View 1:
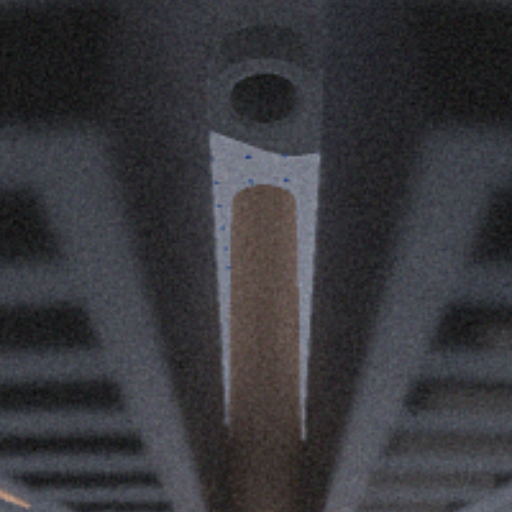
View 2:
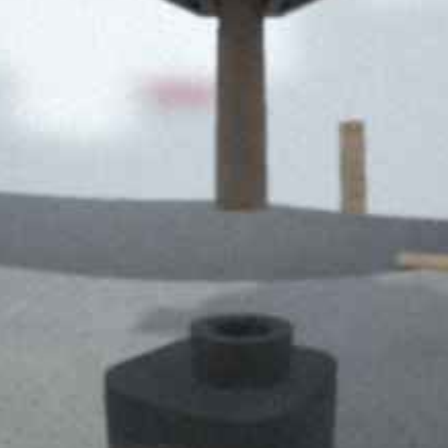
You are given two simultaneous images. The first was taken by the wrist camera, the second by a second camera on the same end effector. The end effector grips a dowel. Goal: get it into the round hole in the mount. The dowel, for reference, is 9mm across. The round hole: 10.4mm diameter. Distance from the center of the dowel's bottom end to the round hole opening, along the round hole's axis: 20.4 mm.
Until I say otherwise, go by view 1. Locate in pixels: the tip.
(264, 203)

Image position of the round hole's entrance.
(264, 102)

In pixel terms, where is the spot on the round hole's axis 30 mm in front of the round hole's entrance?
(264, 252)

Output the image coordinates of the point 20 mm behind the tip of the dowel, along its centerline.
(264, 329)

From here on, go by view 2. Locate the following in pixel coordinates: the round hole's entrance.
(241, 326)

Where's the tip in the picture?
(241, 210)

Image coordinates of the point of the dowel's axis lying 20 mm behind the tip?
(241, 97)

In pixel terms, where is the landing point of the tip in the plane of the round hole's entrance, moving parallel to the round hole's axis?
(241, 324)

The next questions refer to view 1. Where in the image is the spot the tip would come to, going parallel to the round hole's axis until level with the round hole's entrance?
(264, 107)

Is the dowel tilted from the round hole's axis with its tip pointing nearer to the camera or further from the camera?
Nearer

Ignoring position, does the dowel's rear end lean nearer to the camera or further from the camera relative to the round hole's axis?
Further

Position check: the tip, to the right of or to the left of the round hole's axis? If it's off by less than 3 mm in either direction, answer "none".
none

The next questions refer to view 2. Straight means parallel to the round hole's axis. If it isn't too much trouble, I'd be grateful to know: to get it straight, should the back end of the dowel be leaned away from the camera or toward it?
Toward

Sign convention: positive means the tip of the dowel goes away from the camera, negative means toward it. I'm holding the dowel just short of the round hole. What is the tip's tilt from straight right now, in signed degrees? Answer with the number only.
-6
